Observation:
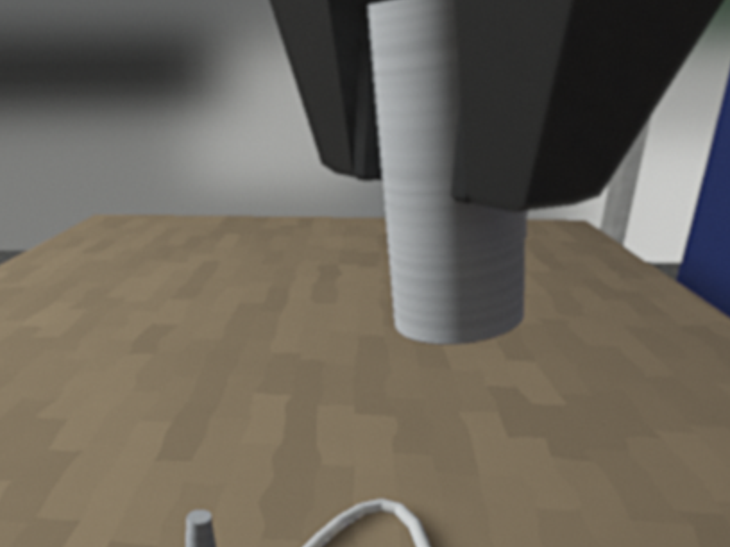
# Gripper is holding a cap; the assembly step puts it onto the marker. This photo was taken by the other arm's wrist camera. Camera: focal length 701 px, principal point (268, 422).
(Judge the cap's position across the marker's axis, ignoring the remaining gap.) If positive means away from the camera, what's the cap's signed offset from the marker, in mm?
+6 mm
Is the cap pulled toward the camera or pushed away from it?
pushed
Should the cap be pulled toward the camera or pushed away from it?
pulled
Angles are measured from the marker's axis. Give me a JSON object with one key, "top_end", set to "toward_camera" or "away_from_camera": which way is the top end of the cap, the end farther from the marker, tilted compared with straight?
{"top_end": "toward_camera"}
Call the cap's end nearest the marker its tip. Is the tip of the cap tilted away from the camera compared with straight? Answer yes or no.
yes
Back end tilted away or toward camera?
toward
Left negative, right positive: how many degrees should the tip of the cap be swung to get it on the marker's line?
-9°
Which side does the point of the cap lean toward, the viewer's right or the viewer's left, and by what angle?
The viewer's right, 9°
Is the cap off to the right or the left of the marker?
It's off to the right.
